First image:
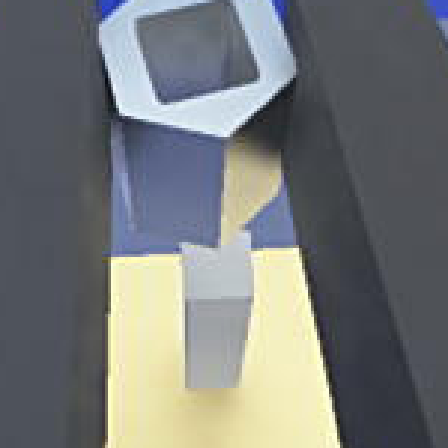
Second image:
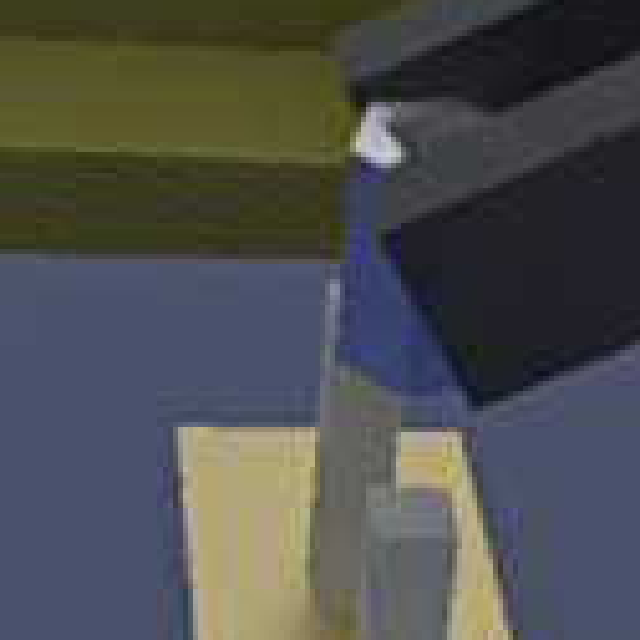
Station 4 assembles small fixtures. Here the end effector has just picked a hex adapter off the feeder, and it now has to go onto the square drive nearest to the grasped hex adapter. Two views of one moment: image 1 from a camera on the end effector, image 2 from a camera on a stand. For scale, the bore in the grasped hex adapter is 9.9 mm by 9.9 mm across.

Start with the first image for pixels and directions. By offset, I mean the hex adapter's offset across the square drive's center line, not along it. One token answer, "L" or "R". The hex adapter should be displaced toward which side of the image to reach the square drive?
R

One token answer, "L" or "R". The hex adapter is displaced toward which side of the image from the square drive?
L

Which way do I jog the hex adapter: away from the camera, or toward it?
toward

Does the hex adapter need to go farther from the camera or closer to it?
Closer to the camera, by 1 mm.

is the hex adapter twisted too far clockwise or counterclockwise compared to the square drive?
counterclockwise

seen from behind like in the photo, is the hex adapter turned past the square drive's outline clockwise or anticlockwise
anticlockwise
